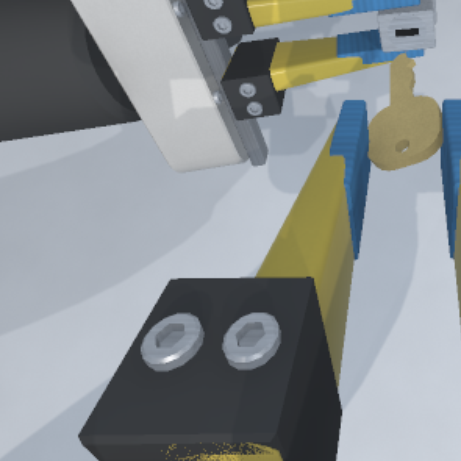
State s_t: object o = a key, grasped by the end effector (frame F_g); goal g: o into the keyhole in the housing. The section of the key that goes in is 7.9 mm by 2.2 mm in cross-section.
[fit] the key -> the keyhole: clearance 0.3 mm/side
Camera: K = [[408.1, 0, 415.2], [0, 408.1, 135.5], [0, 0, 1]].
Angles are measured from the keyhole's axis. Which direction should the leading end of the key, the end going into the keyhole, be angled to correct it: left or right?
right
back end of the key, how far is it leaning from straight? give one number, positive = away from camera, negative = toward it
+10°
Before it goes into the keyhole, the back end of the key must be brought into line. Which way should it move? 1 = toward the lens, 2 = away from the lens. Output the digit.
1
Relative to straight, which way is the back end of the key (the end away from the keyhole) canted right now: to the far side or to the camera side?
Far side
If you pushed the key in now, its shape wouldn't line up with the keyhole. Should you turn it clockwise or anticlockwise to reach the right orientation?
Turn it clockwise.
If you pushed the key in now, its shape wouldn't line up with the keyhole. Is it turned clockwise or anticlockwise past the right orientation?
It's turned anticlockwise past it.
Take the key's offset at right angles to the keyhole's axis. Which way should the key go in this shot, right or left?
It should go right.
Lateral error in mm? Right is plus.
-1.1 mm
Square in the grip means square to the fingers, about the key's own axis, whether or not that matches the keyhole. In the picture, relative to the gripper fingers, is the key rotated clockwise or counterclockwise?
It's rotated counterclockwise.
